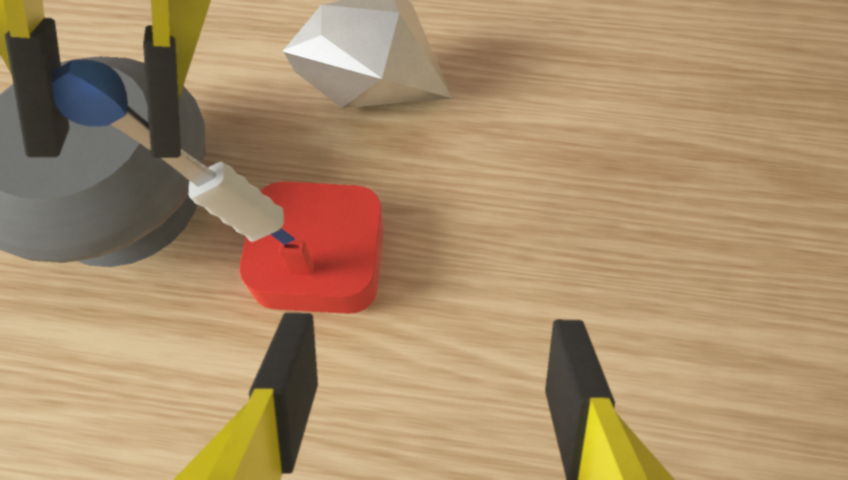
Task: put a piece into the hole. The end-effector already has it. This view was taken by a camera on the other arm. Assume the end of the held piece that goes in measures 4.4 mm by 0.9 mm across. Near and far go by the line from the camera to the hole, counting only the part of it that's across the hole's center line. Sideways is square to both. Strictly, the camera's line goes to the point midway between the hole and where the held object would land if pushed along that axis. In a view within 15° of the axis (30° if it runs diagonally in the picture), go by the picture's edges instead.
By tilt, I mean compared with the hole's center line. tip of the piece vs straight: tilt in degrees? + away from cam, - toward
-15°

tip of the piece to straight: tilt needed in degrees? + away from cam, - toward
+15°

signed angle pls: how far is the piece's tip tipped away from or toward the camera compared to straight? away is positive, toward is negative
-15°

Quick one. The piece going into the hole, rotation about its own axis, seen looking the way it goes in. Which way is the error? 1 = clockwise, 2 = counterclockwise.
2

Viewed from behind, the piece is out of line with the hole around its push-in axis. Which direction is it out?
Counterclockwise

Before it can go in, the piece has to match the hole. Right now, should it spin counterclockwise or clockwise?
clockwise

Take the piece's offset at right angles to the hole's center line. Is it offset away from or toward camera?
Toward

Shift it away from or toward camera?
Away

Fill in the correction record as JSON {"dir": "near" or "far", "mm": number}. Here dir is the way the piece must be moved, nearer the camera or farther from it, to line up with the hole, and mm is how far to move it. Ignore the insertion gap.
{"dir": "far", "mm": 2.0}

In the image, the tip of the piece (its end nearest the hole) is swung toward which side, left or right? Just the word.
right

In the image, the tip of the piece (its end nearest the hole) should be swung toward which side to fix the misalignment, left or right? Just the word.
left
